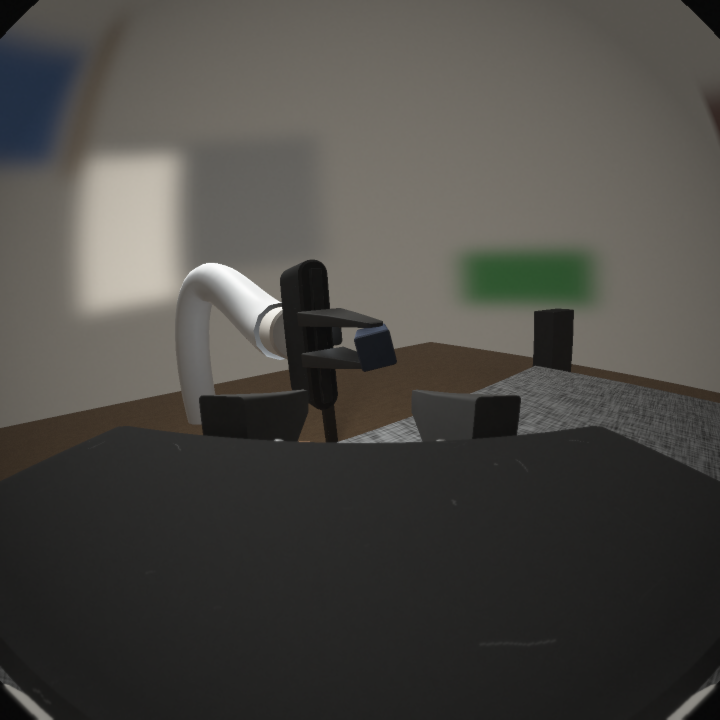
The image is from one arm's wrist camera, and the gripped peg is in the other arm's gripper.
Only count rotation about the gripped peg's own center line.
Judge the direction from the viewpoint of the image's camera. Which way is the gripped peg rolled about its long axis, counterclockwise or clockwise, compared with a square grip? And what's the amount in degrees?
counterclockwise, 11 deg

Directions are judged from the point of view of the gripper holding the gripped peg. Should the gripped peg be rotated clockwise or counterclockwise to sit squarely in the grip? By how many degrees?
counterclockwise, 11 deg
